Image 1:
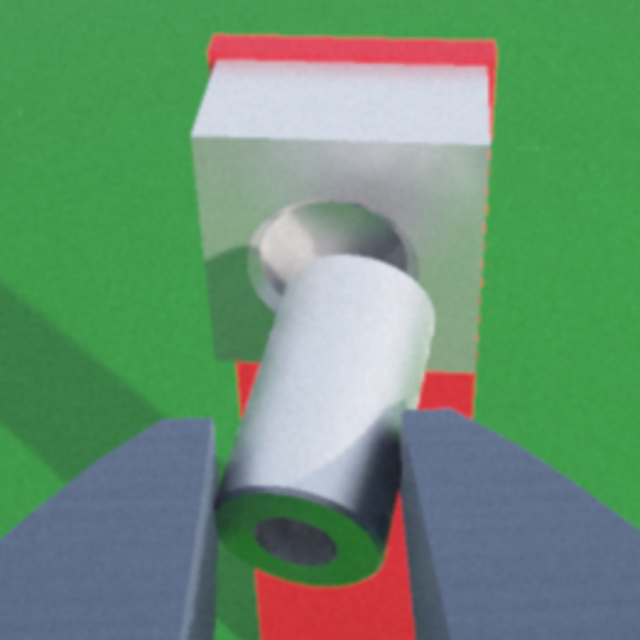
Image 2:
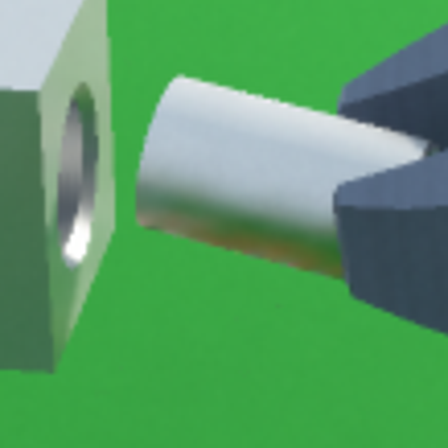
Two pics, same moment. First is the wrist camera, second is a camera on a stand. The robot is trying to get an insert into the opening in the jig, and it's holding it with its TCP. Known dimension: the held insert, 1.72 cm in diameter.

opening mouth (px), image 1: (332, 268)
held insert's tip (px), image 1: (359, 308)
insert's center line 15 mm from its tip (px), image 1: (329, 417)
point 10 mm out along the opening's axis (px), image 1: (324, 325)
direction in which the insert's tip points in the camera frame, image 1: [0.23, -0.66, 0.71]
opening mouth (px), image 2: (78, 175)
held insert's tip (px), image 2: (161, 151)
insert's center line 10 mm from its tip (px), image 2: (247, 174)
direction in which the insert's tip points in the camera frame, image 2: [-0.93, -0.26, 0.25]
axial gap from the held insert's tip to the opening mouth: 8.7 mm
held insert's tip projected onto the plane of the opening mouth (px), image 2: (84, 146)
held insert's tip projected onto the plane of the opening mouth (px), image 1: (364, 259)
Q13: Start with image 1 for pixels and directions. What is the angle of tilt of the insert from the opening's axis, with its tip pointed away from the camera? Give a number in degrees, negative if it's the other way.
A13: -9
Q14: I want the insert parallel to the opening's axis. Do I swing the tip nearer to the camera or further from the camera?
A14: further
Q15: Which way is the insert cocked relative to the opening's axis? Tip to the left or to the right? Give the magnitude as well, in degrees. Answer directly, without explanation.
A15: 7 degrees right
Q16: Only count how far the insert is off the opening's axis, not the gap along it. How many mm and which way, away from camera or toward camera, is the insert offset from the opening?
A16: 2.0 mm toward the camera.
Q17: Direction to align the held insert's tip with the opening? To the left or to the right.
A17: left
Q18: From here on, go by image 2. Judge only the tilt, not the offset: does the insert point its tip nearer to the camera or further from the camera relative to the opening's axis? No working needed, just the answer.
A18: further
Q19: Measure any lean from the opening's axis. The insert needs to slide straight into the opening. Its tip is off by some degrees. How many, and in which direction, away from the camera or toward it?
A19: 3 degrees, away from the camera.
